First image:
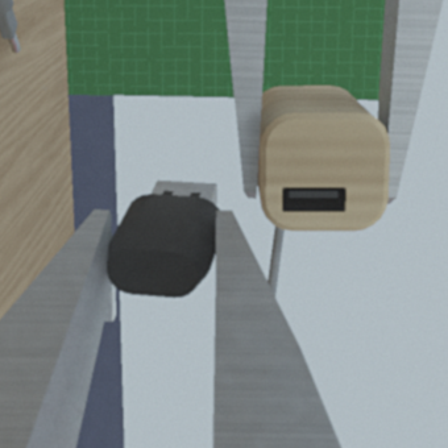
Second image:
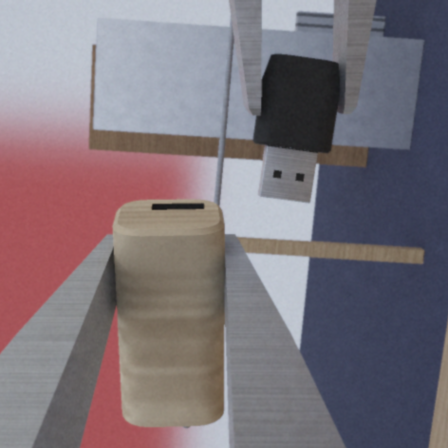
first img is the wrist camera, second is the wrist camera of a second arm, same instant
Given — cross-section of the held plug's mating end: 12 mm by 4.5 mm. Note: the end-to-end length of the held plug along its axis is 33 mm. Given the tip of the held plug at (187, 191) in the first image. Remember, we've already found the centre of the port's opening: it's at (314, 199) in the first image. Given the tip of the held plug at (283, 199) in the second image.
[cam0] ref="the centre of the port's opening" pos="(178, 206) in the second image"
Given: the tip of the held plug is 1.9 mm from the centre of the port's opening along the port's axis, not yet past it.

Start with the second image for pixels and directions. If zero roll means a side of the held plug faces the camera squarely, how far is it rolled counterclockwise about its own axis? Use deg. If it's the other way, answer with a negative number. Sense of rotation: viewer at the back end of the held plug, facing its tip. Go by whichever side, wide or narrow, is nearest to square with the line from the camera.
9

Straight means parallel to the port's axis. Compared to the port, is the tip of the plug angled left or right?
Left.

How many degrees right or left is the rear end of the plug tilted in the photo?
8° right.

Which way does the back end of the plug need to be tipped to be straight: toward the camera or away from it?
The back end needs to be tipped toward the camera.

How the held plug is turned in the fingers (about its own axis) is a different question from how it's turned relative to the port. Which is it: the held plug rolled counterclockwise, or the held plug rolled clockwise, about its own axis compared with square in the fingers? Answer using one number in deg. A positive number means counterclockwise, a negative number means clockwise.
0

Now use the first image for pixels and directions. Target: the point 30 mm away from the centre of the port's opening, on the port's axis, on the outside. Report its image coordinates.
(329, 238)

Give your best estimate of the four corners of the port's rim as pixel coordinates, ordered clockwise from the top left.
(282, 187), (346, 187), (345, 212), (281, 212)

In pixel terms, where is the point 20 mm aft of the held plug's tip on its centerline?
(166, 239)

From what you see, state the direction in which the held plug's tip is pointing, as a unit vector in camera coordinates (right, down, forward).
[0.19, -0.43, 0.88]

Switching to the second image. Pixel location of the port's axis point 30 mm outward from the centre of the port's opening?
(175, 78)

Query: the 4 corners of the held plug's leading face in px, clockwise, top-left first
(257, 195), (307, 202), (310, 203), (259, 196)

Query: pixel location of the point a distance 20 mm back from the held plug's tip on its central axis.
(296, 114)

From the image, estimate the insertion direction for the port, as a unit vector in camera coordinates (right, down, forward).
[0.01, 0.94, 0.33]

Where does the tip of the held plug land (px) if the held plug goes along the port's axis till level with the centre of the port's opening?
(283, 207)

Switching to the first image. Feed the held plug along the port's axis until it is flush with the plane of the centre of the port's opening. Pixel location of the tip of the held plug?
(187, 189)

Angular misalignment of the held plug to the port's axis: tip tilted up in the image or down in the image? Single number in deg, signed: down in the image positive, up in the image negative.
-13

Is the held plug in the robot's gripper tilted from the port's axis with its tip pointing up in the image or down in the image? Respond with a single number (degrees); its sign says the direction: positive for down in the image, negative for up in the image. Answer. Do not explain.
-13
